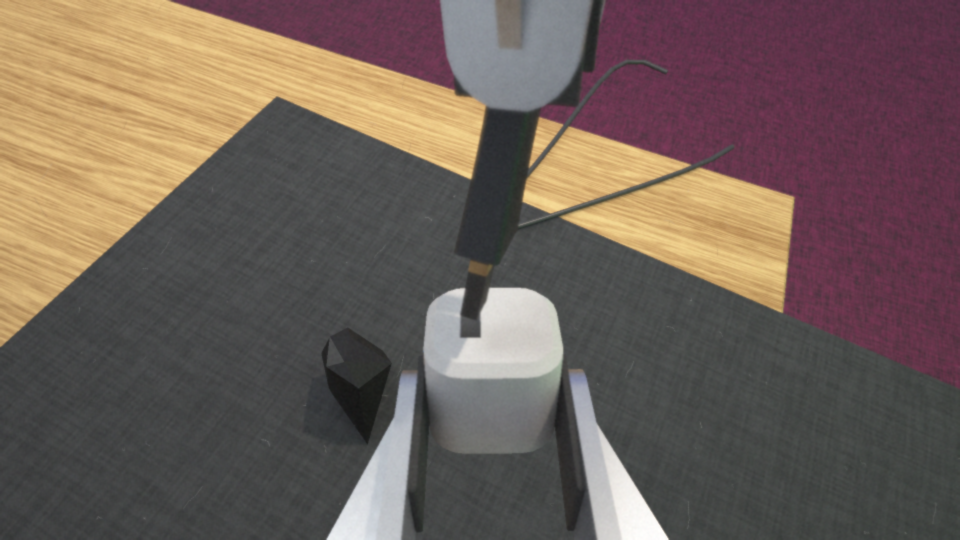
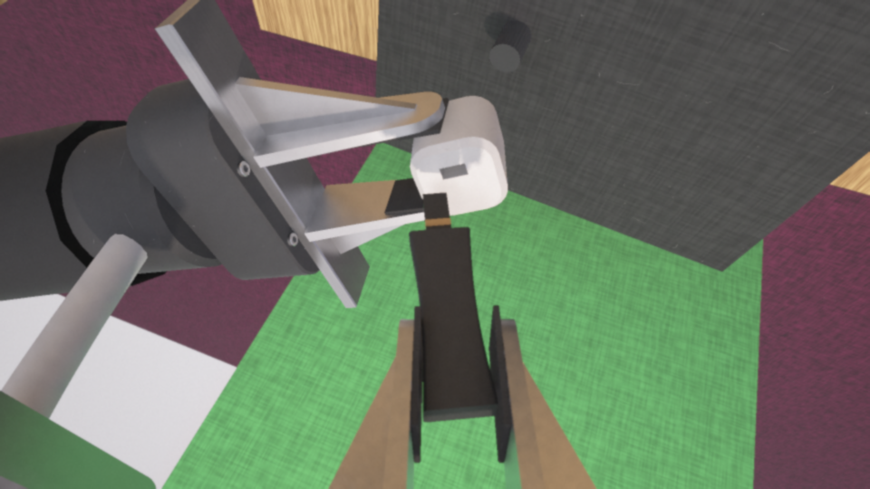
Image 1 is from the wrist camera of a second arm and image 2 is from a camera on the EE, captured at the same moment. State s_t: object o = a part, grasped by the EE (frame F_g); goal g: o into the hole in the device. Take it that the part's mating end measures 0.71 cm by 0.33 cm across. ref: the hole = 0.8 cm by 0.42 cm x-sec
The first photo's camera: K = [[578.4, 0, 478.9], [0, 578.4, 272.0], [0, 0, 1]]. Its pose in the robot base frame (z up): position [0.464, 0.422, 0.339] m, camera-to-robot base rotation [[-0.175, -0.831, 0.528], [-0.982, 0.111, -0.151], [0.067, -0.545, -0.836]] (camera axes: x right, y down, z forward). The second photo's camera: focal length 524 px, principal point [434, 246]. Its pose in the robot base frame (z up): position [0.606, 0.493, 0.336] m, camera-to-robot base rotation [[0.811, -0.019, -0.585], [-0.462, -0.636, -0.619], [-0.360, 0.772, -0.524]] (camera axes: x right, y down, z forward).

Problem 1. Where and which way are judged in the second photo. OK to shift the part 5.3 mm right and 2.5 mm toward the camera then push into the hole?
Not yet. Swing the part's back end 8° left and 8° toward the camera, pivoting on its leading end. Turn it 17° counterclockwise, as seen from its back end. Then make that move, and push it straight in.
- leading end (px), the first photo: [473, 308]
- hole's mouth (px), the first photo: [470, 324]
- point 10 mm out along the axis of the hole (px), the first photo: [470, 286]
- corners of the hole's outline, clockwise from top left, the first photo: [460, 312], [480, 311], [481, 337], [460, 337]
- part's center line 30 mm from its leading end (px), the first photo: [504, 160]
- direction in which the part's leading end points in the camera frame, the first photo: [-0.17, 0.84, 0.51]
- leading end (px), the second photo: [434, 196]
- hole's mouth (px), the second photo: [453, 171]
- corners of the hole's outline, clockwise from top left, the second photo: [439, 169], [464, 163], [468, 174], [443, 179]
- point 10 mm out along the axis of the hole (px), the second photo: [453, 193]
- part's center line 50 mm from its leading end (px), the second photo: [453, 353]
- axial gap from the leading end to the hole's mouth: 9.1 mm
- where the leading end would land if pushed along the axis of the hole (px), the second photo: [435, 177]
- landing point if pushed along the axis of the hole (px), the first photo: [473, 343]
